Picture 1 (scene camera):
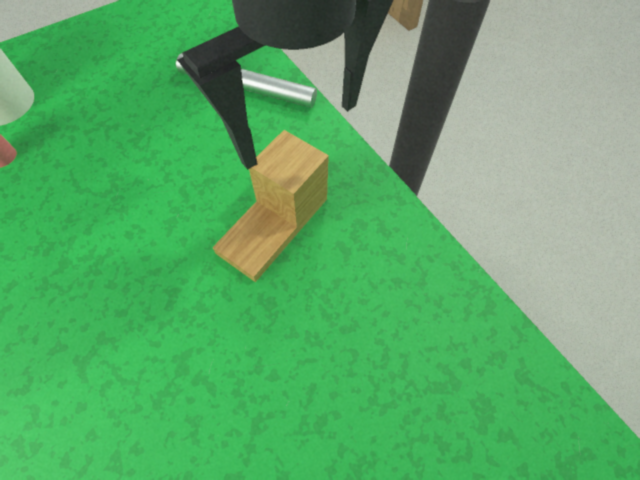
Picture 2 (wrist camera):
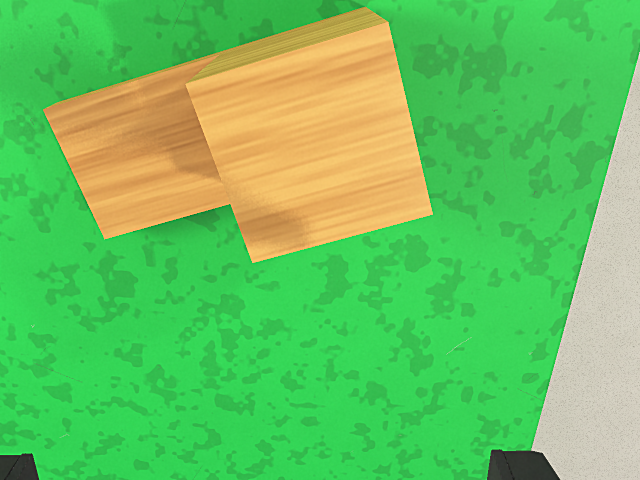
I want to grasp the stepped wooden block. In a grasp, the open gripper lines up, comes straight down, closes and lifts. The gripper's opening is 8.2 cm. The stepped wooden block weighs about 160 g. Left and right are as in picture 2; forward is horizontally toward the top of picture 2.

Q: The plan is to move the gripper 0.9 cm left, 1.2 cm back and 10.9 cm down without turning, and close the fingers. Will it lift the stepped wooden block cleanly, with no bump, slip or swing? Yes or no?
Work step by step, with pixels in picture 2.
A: Open fingertips: (147, 264) and (378, 262)
Their height above the table: 4.1 cm
Way in: clear.
Between the pads: nothing. They close 1.3 cm to the side of it.
Answer: No
